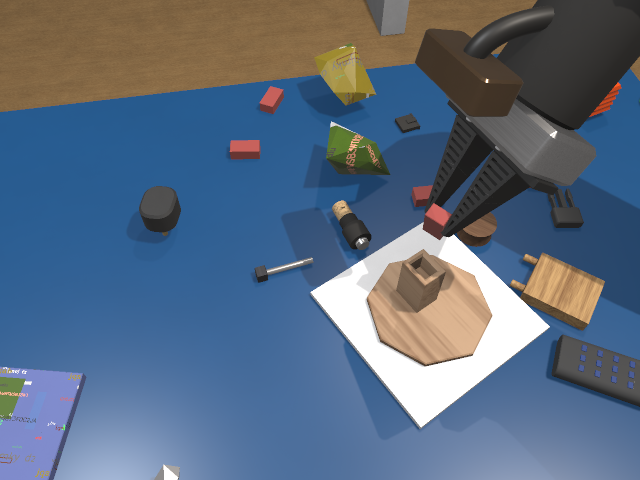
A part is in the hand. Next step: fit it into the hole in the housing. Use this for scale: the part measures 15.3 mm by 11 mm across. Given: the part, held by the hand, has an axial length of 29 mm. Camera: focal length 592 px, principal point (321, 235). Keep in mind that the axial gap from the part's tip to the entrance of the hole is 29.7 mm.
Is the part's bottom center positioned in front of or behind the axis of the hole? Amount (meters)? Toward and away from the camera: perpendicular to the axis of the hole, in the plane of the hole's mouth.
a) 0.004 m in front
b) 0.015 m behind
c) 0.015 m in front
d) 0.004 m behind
b
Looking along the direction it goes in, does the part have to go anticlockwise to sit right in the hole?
No
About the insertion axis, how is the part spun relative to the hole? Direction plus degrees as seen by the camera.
CCW 16°
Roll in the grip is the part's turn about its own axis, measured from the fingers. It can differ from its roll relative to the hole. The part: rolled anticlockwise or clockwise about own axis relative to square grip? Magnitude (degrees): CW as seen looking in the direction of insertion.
Anticlockwise, 26°
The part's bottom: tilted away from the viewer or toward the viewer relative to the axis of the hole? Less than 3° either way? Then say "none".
Away
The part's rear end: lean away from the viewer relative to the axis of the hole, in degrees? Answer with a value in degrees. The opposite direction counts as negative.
-16
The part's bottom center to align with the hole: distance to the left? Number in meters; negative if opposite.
0.000
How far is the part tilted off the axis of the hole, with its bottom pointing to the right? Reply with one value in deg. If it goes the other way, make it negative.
1
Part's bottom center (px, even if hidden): (435, 229)
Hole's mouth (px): (424, 266)
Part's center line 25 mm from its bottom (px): (438, 216)
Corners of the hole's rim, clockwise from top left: (410, 263), (423, 255), (438, 270), (425, 278)
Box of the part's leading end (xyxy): [423, 219, 447, 239]
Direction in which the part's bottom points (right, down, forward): [0.10, 0.35, 0.93]
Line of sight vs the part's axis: 22°
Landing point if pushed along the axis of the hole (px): (428, 251)
